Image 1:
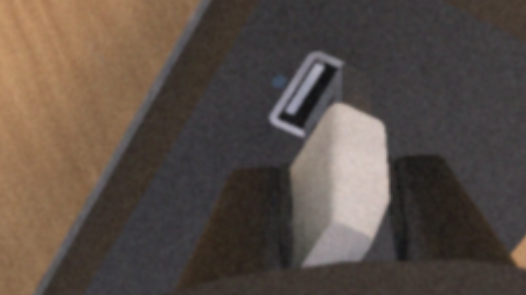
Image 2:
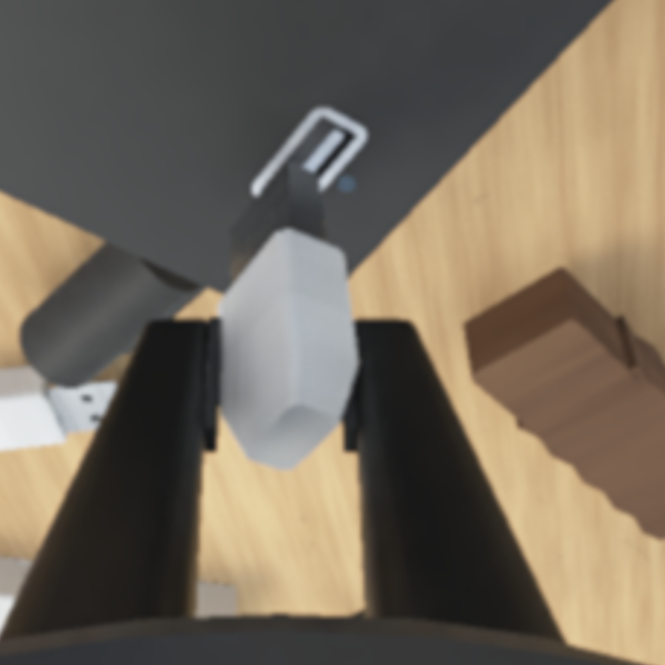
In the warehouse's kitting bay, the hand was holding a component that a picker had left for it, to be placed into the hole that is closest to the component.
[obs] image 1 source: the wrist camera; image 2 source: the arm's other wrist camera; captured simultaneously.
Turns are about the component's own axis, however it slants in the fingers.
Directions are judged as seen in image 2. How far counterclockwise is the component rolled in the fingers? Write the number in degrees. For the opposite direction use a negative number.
-31.8
